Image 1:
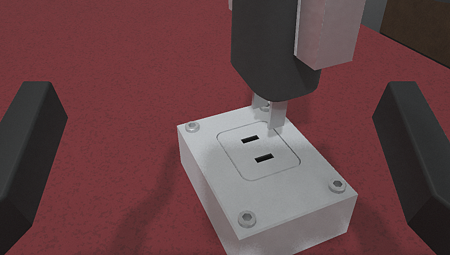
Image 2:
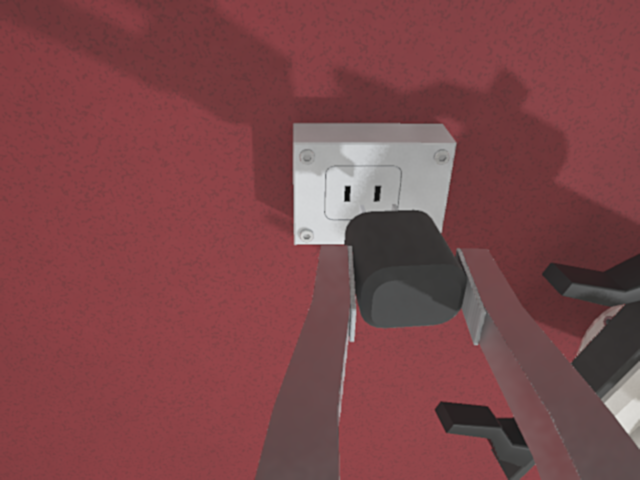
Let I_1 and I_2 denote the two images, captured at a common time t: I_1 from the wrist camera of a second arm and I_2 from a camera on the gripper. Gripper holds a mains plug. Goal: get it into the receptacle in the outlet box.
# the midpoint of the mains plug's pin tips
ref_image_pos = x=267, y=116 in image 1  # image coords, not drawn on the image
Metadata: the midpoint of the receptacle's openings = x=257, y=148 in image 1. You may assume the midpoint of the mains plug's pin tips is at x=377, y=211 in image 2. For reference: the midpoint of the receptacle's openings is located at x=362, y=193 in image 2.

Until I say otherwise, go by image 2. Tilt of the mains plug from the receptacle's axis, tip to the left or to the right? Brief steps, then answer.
Tip at x=377, y=211
50 mm back along its center line: x=409, y=289
If it were straight, that would be at x=399, y=289
The difference has a component of 10.6 px to the right
At about 3.29 px/mm, that's 10.6 / 3.29 = 3.2 mm
Its tail end leans asin(3.2 / 50) = 4° that way, so its tip points to the left
So: Left
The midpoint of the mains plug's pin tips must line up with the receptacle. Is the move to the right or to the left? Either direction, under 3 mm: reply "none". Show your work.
Tip at x=377, y=211, receptacle at x=362, y=193
Gap along the axis ≈ 18.3 mm
Pushed straight in, it lands at x=371, y=190
Its miss has a component of 9.3 px to the right
Scale that way ≈ 2.39 px/mm
Offset = 9.3 / 2.39 = 3.9 mm
So: Left
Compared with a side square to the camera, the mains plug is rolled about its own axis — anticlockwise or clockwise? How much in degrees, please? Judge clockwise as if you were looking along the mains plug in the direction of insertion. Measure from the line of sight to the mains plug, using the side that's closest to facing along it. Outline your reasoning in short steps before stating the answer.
Across its tip, its midline runs from x=359, y=211 to x=394, y=210
Square to the camera, that would run from x=360, y=218 to x=394, y=204
So it's rolled about 24° clockwise
So: Clockwise, 24°
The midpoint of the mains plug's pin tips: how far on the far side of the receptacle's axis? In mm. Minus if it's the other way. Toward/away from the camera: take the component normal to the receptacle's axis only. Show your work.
Image 2: tip at x=377, y=211, receptacle at x=362, y=193
Image 1: tip at x=267, y=116, receptacle at x=257, y=148
Let g be the gap along the axis, d the offset away from image 2's camera, and s the offset to the right in image 2
s ≈ 3.9 mm
In image 2 it looks 8.0 mm out along the axis: 0.46 g + 0.89 d - 0.02 s = 8.0
In image 1 it looks 12.1 mm out along the axis: 0.74 g - 0.48 d - 0.46 s = 12.1
Solving: g = 18.5 mm, d = -0.5 mm
So: -0.5
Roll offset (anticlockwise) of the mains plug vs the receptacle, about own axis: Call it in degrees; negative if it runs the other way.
0
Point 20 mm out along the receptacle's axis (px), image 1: x=259, y=109
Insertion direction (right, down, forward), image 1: [0.01, 0.78, 0.63]
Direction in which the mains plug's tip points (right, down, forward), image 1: [-0.02, 0.74, 0.67]
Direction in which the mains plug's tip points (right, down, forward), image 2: [-0.11, -0.53, 0.84]
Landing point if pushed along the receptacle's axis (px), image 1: x=264, y=152
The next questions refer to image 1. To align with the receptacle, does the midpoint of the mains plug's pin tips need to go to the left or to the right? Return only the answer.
Left
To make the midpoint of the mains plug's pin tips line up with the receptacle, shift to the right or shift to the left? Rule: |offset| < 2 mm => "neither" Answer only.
Left
